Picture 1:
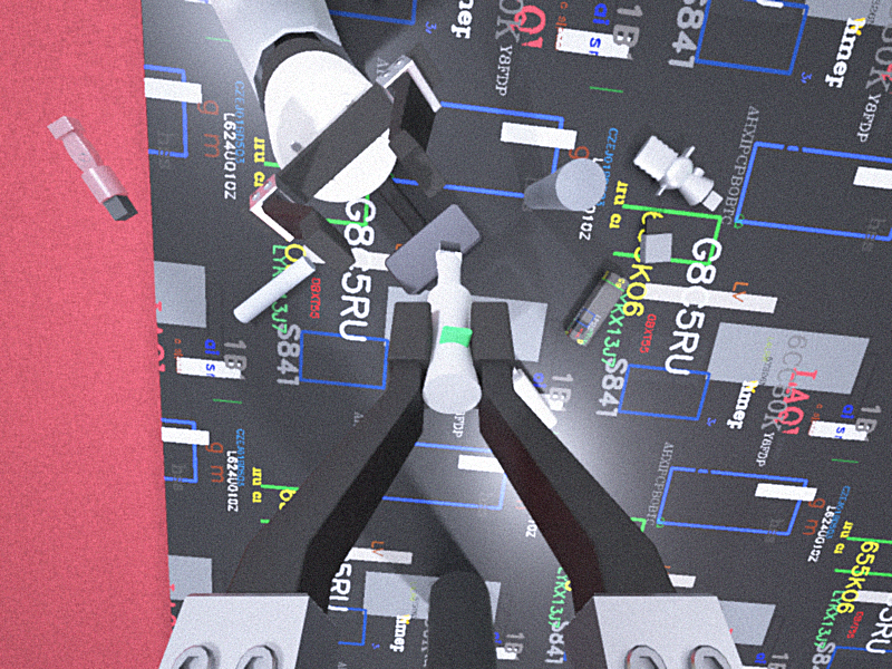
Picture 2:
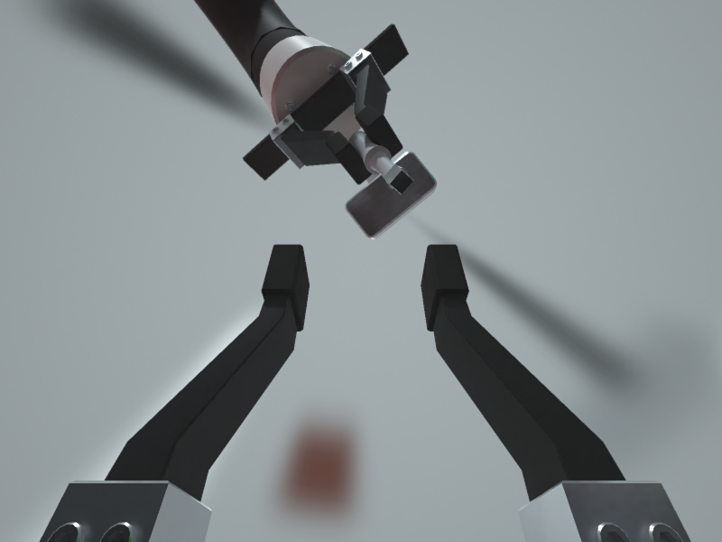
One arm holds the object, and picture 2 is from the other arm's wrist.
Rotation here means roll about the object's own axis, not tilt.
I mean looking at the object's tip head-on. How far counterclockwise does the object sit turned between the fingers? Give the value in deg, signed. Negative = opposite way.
+11

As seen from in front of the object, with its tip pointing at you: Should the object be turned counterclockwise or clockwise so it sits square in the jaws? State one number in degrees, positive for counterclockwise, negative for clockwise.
-11

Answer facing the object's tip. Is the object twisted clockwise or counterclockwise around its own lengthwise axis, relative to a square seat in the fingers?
Counterclockwise

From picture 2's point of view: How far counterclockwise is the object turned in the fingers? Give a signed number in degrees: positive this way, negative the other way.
+11

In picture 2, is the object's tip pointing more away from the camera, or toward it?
Toward
